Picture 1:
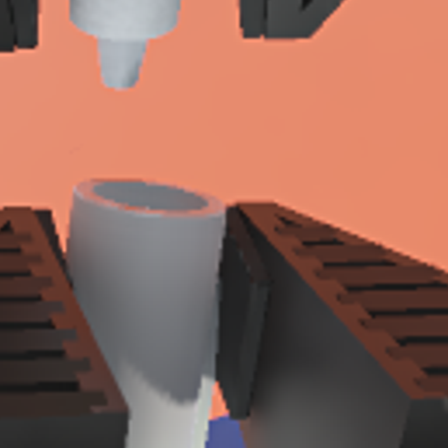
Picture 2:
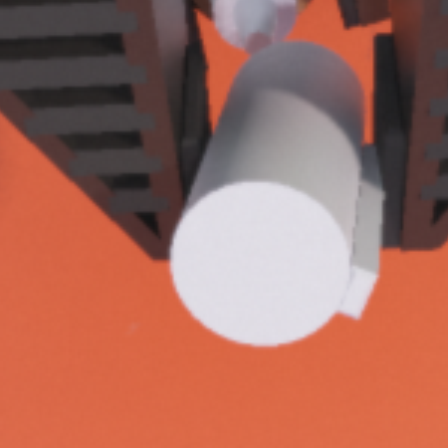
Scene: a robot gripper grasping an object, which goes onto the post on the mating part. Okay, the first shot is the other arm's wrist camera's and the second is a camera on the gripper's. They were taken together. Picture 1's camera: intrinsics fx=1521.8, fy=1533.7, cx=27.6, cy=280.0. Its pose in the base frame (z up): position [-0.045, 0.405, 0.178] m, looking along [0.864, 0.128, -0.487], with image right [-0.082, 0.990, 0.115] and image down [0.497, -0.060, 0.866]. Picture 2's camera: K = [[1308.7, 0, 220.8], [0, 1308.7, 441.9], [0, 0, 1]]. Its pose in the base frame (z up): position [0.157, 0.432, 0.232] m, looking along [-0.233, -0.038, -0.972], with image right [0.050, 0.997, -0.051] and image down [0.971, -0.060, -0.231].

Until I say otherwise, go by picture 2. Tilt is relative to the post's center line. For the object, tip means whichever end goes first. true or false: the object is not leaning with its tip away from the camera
false
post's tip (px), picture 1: [119, 81]
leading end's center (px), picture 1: [150, 195]
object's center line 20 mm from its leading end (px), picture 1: [125, 379]
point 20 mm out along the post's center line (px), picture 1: [109, 254]
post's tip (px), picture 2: [257, 44]
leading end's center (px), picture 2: [296, 109]
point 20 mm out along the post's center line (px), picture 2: [264, 147]
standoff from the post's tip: 13.3 mm
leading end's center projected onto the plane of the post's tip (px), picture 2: [290, 43]
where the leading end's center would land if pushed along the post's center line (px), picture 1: [158, 78]
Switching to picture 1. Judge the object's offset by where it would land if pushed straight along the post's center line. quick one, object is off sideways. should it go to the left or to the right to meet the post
to the left
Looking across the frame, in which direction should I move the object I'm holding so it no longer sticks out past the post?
To the left.
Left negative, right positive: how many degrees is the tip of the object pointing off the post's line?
3°
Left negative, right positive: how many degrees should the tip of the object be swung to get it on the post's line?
-3°
